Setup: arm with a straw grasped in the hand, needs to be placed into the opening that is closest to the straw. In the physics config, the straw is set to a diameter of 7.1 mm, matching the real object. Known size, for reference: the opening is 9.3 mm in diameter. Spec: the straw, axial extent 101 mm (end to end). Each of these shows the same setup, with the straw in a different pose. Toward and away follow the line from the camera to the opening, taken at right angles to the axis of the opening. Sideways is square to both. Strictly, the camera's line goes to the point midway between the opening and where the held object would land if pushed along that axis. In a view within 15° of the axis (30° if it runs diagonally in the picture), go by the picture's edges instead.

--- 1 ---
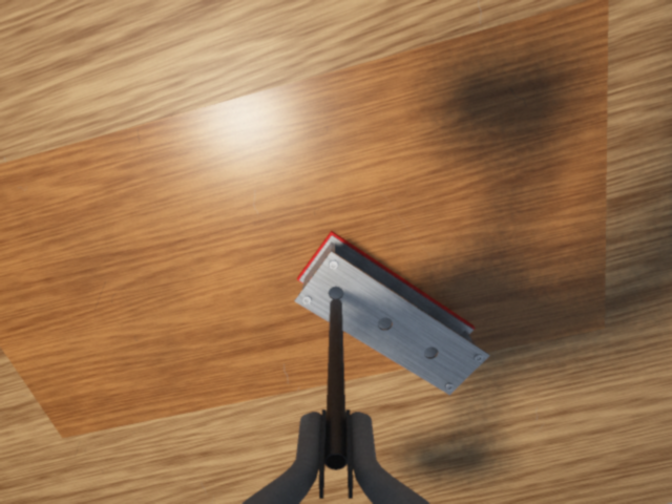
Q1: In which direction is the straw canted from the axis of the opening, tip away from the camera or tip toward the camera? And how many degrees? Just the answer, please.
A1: 0.0°

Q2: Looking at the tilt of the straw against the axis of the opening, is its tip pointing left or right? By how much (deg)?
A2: 0.0°
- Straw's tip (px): [336, 304]
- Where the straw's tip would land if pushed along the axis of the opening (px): [336, 293]

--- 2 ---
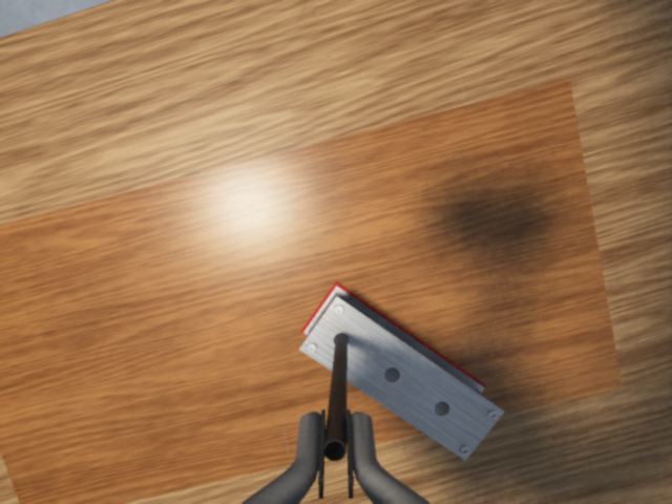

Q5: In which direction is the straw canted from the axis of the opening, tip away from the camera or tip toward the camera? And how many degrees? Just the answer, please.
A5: 0.9° away

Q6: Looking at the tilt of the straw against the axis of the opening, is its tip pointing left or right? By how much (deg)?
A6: 2.0° right
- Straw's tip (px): [341, 339]
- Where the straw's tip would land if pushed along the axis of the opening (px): [341, 337]

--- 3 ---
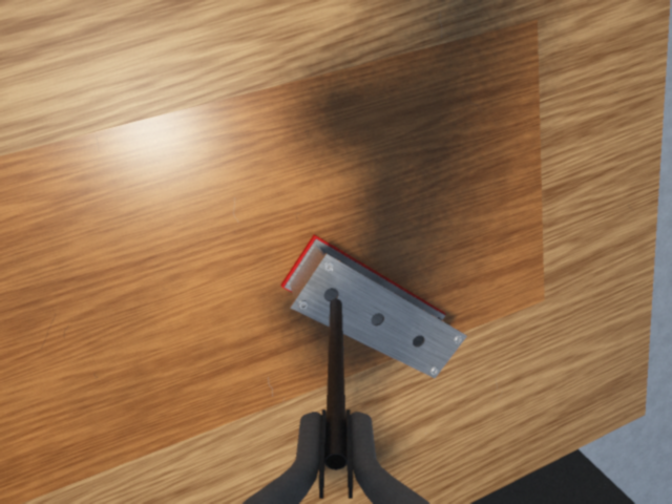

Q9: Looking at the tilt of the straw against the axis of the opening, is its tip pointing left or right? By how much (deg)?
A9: 13.6° right
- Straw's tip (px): [336, 304]
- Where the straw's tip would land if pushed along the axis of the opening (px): [329, 292]

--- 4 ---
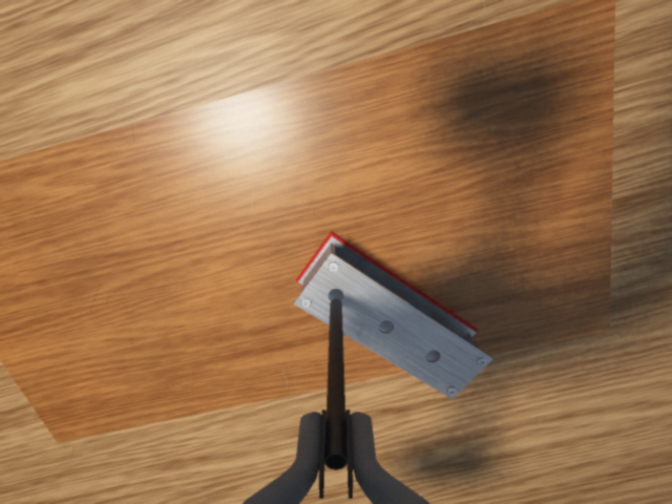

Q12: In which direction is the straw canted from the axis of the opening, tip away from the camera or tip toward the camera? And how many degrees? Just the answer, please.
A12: 0.0°

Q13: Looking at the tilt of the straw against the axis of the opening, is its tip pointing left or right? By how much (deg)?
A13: 0.1° right
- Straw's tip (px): [336, 304]
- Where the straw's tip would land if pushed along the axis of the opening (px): [335, 297]

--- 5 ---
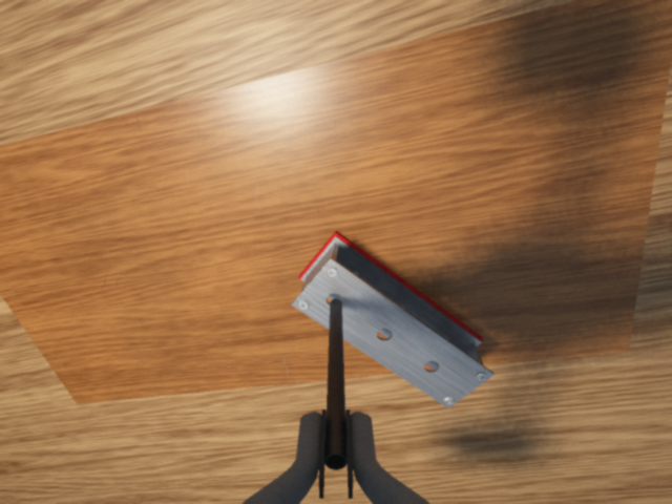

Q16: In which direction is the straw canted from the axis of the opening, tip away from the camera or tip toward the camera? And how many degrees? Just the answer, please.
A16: 6.0° away

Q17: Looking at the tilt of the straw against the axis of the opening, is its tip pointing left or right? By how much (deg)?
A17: 4.6° left
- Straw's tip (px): [336, 304]
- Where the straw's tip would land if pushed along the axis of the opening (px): [336, 301]

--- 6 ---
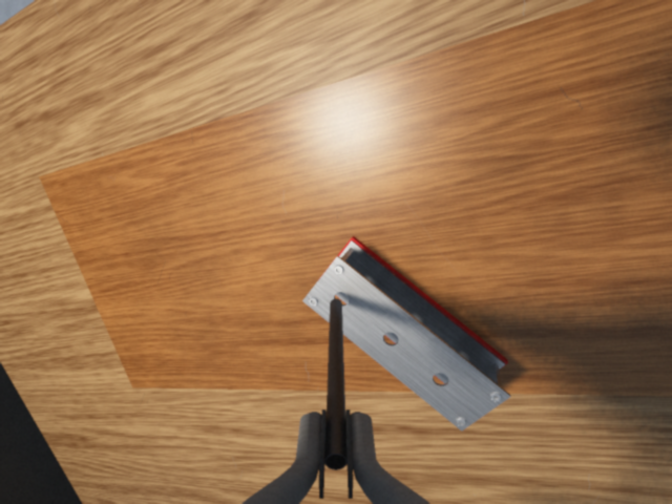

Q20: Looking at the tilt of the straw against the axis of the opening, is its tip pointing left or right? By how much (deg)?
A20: 15.9° left
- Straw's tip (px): [336, 304]
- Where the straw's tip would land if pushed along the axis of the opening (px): [341, 296]

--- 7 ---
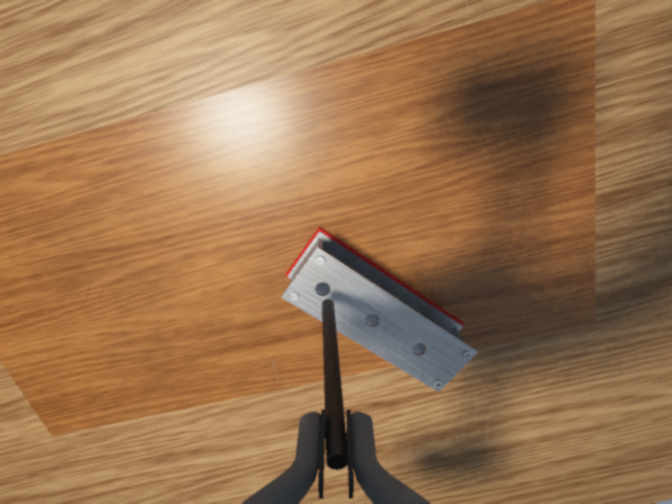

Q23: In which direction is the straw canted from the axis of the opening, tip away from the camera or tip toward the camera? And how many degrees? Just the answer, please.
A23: 0.2° away

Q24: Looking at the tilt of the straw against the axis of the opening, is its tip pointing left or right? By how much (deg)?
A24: 2.9° left
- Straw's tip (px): [327, 304]
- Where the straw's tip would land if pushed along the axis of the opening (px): [328, 293]

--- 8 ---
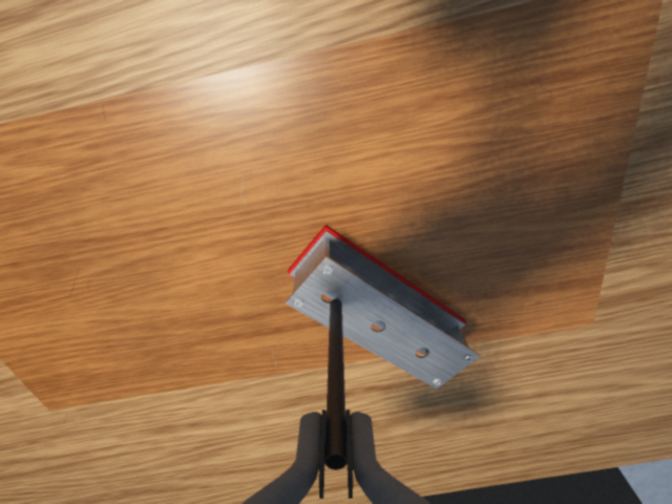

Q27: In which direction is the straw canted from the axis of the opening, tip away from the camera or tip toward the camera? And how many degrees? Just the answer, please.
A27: 10.0° away

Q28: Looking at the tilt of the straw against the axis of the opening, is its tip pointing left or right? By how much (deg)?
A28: 1.1° right
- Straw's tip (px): [336, 304]
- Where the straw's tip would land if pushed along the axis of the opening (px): [335, 300]
